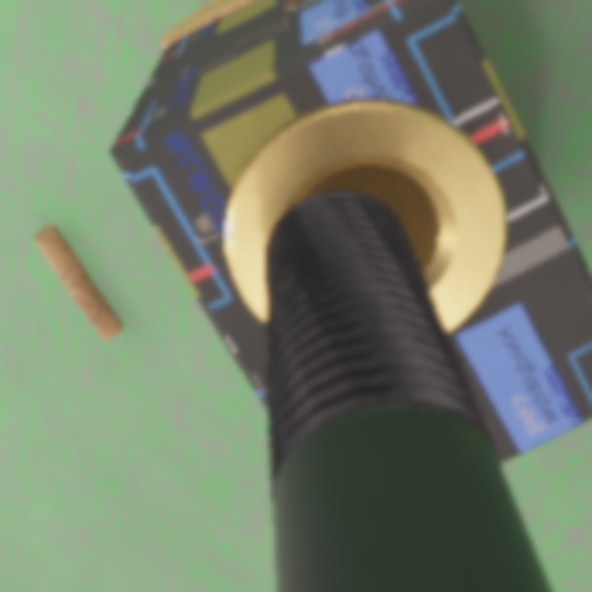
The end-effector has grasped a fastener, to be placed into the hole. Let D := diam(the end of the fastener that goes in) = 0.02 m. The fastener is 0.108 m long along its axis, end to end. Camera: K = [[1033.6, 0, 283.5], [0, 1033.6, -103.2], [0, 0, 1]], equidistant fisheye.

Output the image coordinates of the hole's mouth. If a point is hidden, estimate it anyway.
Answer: (368, 239)

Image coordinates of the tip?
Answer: (336, 255)

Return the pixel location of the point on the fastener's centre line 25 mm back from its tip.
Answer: (354, 338)

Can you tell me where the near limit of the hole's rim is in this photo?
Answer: (357, 170)

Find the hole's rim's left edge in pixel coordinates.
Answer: (293, 251)

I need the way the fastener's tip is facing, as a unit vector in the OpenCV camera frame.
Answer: [-0.03, -0.04, 1.00]

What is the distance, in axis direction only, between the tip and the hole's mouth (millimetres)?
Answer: 3.4

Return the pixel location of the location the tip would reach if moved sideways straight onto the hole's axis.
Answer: (370, 248)

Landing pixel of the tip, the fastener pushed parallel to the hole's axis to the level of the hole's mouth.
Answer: (335, 245)

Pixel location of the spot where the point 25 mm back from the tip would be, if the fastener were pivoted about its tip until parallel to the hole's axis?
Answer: (347, 342)

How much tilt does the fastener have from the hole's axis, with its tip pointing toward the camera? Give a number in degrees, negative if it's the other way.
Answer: -1

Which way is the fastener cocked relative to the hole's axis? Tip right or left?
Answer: Left
